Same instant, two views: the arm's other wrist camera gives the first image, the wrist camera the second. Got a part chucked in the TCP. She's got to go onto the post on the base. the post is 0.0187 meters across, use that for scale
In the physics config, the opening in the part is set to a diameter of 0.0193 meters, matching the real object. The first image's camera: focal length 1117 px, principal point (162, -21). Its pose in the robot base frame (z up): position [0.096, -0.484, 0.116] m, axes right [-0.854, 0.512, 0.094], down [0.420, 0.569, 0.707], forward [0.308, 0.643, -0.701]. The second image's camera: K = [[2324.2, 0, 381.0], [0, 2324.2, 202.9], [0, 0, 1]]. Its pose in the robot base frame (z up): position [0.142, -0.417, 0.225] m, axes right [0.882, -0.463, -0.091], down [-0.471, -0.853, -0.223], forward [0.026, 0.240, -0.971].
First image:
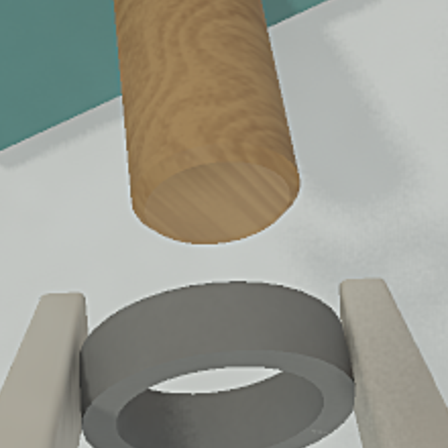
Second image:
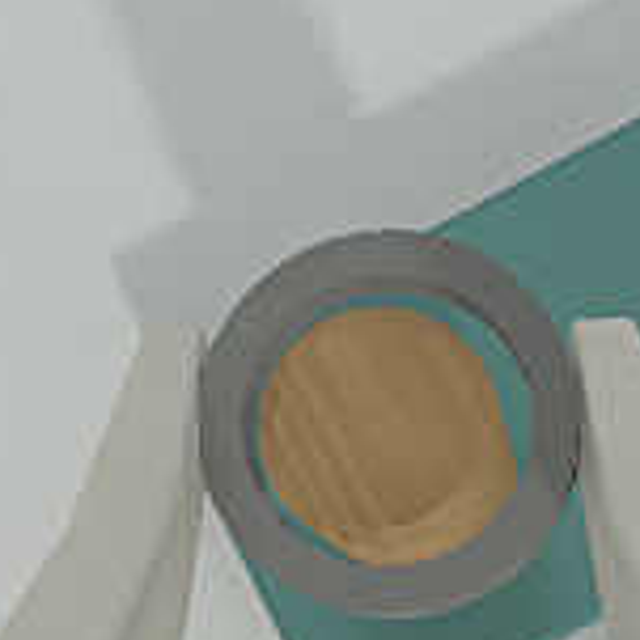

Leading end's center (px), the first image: (211, 348)
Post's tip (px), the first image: (217, 204)
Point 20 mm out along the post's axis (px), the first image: (244, 380)
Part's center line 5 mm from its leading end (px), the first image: (217, 398)
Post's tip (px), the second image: (377, 424)
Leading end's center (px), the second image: (395, 431)
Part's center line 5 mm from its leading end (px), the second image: (388, 421)
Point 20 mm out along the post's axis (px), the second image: (350, 385)
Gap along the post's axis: 17.8 mm
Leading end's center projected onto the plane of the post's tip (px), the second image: (415, 461)
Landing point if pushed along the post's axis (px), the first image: (190, 193)
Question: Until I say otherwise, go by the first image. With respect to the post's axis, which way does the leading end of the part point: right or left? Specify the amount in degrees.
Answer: 0°
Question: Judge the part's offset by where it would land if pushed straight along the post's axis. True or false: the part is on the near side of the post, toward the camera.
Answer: True
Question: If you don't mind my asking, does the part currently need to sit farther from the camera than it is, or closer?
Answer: farther
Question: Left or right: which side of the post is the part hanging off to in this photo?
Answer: left
